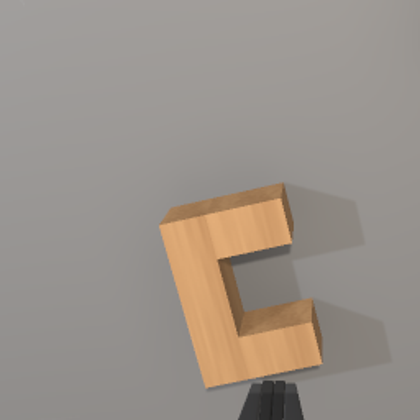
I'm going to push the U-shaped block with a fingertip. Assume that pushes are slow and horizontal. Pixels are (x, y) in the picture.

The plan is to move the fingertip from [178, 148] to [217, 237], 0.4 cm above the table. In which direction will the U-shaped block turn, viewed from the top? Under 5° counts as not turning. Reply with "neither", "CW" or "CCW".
neither
